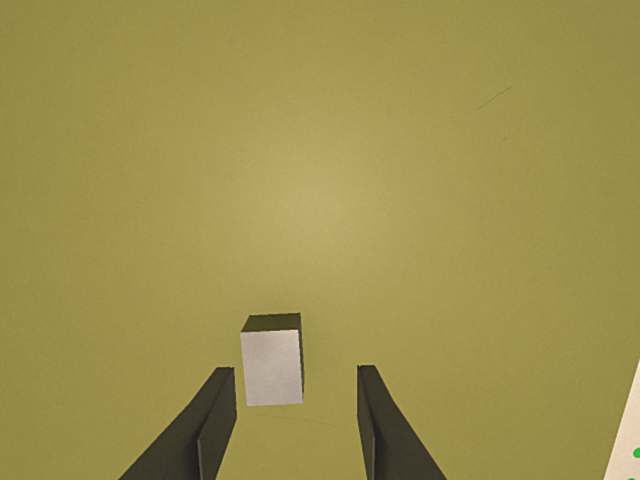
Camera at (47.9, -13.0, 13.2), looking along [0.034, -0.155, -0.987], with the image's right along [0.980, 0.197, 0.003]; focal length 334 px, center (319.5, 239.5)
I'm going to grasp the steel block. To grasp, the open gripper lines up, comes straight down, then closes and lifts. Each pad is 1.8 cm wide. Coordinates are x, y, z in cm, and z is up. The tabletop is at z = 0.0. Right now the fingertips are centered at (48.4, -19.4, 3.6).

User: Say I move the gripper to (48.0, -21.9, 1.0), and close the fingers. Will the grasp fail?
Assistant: No
